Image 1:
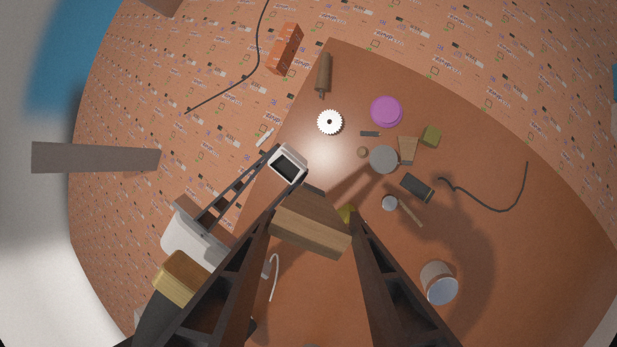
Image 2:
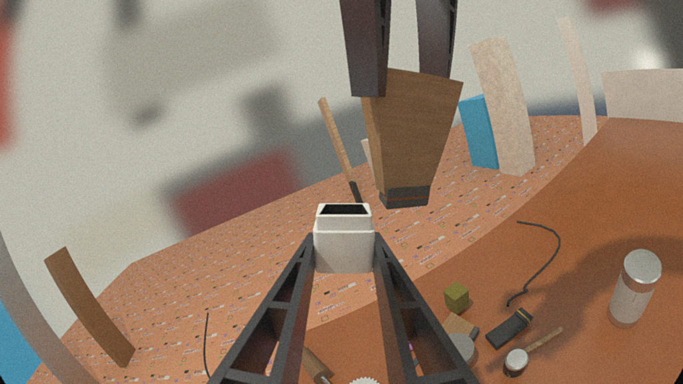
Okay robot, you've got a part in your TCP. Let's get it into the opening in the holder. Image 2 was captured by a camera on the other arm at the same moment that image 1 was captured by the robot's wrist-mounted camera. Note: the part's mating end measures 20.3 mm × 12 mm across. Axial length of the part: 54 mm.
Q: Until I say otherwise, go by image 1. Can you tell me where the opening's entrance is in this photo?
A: (285, 168)
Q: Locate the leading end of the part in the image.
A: (310, 193)
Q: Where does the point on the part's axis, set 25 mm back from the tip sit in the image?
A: (310, 209)
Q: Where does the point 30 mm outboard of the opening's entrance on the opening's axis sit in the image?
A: (279, 181)
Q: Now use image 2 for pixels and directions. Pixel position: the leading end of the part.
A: (401, 202)
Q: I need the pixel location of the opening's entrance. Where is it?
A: (344, 208)
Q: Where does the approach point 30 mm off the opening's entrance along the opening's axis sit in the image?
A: (343, 139)
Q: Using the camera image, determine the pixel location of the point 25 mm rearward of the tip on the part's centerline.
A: (407, 145)
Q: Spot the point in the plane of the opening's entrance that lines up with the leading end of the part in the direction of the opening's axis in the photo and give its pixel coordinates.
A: (400, 209)
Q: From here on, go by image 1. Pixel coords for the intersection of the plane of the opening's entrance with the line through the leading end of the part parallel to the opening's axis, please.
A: (310, 191)
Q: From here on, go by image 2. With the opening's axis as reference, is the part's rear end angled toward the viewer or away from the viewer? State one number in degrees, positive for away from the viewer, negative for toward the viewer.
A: -1
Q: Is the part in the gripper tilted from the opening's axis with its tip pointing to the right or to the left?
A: left
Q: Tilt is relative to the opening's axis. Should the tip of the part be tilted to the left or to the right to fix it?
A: The tip should be tilted to the right.
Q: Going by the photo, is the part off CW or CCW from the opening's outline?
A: It's off 15° CCW.
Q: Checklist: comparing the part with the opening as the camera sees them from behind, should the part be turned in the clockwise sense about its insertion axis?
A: Yes
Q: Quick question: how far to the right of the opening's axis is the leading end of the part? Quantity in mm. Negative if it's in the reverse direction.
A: 24.9
